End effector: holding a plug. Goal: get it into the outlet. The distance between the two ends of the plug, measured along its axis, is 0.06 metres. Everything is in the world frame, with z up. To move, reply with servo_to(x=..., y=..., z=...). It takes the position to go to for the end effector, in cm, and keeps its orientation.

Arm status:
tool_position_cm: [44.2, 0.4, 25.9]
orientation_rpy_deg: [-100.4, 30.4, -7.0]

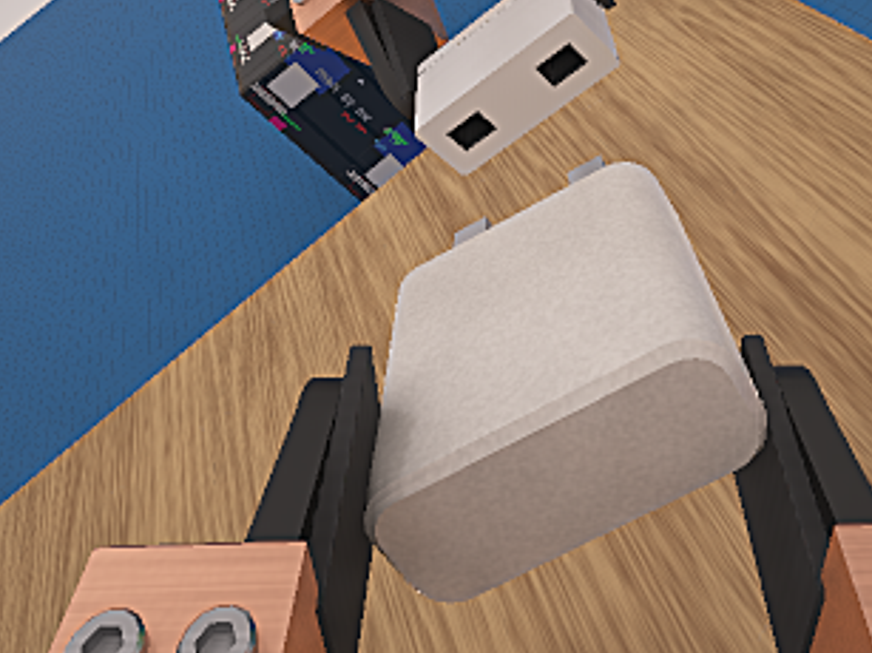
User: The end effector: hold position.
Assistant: servo_to(x=44.2, y=0.4, z=25.9)
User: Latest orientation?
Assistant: [-100.4, 30.4, -7.0]
